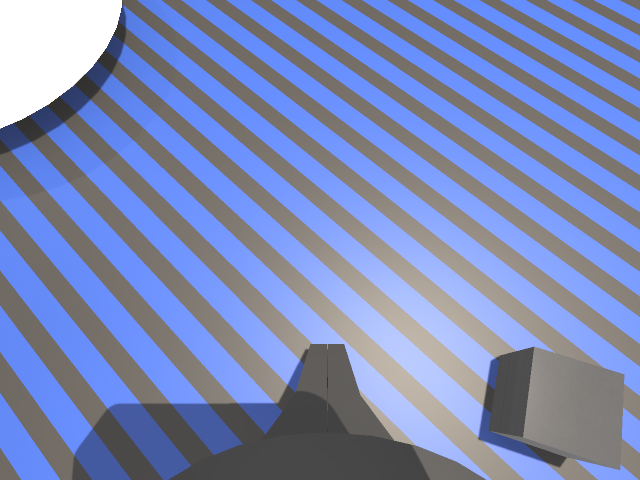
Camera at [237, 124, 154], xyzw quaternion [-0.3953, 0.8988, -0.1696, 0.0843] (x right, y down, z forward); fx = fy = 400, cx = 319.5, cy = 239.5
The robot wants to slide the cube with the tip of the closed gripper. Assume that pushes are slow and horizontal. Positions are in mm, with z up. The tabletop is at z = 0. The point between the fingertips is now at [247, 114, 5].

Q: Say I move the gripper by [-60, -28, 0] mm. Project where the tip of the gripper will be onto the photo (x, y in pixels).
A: [512, 436]

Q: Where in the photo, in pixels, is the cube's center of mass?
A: [551, 404]

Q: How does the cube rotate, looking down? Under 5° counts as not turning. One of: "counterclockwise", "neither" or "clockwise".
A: counterclockwise
